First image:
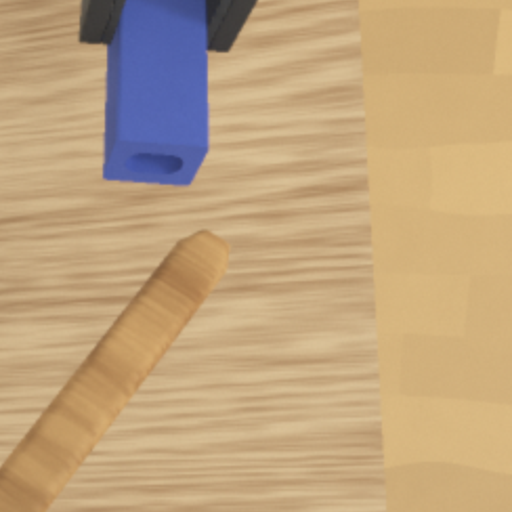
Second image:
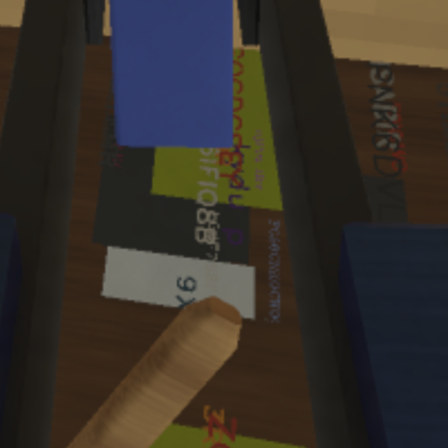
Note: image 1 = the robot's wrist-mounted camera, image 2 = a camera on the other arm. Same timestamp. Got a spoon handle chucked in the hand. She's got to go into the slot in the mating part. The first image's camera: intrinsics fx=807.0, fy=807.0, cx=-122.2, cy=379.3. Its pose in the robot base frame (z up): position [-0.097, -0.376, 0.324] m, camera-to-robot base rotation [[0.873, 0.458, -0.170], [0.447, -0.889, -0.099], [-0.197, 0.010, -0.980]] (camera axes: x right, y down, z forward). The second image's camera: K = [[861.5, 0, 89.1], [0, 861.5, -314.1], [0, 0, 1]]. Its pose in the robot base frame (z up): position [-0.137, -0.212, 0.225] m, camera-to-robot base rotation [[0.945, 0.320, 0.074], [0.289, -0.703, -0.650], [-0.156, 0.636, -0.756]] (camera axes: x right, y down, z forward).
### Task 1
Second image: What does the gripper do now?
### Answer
Swing the spoon handle's tail end 32.1 degrees right, pivoting on its leading end. Shift the spoon handle 7 mm left and 11 mm farther from the camera. Then guide it straight in.
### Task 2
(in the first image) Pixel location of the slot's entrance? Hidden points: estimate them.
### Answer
(154, 164)
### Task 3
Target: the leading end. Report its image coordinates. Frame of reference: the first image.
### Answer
(214, 240)
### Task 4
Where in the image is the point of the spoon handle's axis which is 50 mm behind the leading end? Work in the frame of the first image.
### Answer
(30, 479)
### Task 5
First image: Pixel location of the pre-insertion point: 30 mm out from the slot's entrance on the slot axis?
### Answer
(152, 311)
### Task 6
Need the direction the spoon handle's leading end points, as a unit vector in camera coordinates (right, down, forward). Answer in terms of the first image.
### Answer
[0.63, -0.73, 0.26]
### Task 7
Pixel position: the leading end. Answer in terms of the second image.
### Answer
(225, 310)
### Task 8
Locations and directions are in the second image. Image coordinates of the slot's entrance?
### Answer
(173, 114)
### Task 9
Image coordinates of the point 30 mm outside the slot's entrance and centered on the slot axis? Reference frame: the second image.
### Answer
(177, 271)
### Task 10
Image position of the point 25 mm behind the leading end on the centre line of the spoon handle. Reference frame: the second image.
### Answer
(134, 415)
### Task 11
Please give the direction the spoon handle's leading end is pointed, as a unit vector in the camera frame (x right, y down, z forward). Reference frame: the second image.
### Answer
[0.49, -0.83, -0.28]
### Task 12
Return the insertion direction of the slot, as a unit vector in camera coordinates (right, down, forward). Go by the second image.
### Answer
[-0.05, -0.96, -0.29]
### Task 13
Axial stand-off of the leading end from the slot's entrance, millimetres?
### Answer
22 mm
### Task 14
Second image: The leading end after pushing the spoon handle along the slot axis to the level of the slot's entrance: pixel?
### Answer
(224, 183)
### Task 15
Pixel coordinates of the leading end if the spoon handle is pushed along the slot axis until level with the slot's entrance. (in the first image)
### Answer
(211, 124)
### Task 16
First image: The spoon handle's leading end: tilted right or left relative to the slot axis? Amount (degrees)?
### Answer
right, 30.4 degrees
